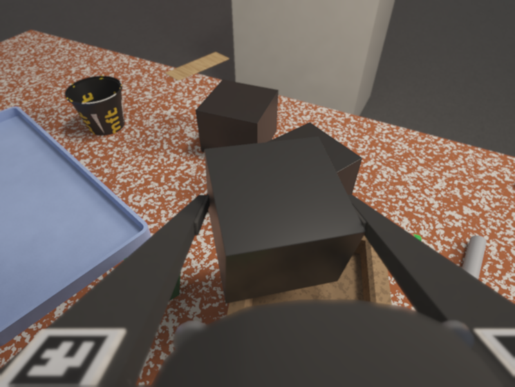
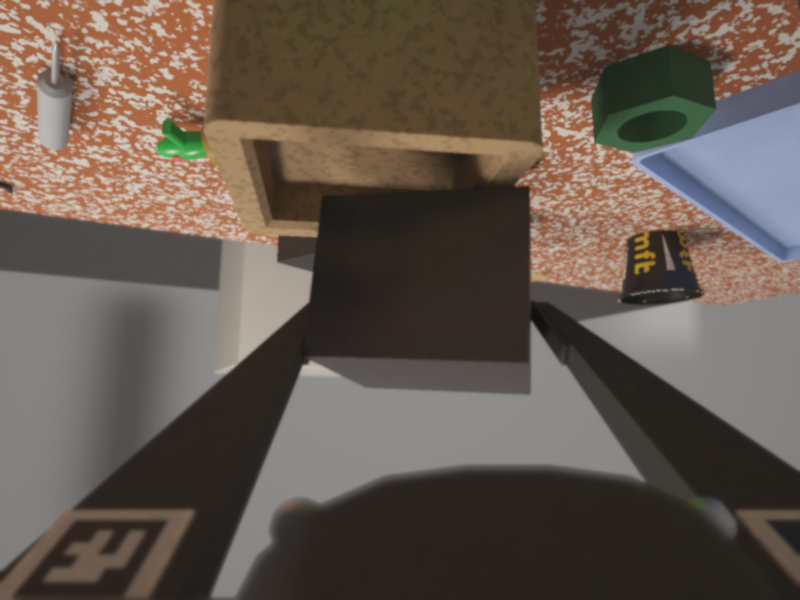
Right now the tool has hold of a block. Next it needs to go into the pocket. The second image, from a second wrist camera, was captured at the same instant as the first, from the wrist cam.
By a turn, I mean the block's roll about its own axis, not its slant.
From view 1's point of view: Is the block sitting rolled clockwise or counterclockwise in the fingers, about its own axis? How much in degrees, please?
13° counterclockwise
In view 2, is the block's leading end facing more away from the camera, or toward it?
away
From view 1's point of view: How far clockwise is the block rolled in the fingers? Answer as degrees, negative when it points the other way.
-13
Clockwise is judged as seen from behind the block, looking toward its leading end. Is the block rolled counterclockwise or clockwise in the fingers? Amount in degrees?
13° counterclockwise
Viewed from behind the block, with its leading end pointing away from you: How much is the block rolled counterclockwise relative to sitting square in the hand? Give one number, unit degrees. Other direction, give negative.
13
